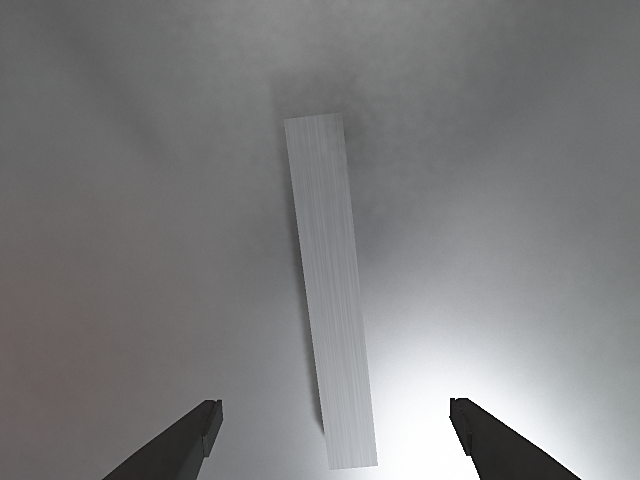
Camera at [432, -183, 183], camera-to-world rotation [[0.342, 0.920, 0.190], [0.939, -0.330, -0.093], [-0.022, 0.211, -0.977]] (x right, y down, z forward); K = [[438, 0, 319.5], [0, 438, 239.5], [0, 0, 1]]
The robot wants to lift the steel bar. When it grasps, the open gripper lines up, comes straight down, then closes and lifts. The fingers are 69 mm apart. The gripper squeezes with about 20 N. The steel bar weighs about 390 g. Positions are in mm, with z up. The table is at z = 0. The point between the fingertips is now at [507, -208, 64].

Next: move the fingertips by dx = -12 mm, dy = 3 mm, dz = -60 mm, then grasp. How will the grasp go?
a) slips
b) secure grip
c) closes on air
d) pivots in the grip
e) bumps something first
b

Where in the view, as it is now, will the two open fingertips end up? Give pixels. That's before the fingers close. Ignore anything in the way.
[250, 302] and [410, 299]
